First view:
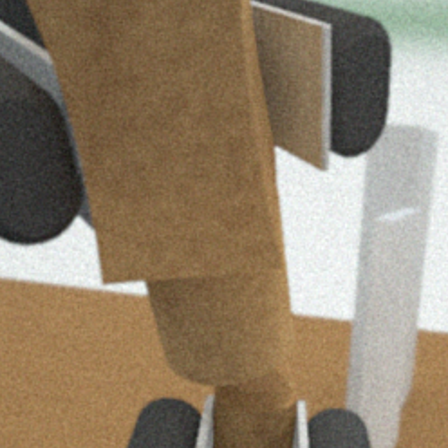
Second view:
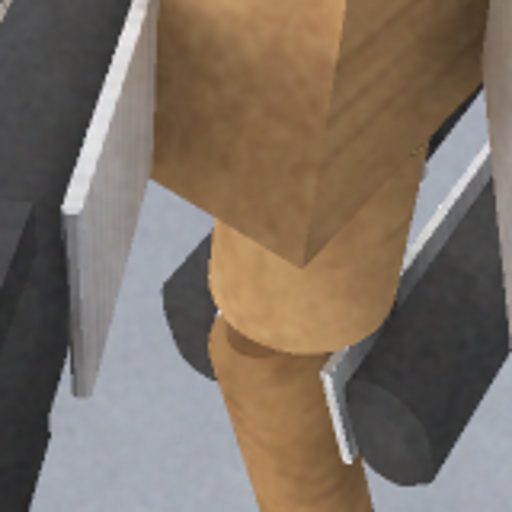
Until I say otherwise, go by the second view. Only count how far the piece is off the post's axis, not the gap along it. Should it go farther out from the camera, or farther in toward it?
Farther out from the camera, 1.5 mm.

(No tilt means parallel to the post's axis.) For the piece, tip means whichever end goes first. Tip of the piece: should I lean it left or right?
Right.

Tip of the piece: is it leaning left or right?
Left.

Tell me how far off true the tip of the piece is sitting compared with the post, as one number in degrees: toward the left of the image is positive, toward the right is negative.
16°

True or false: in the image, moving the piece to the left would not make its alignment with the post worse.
True
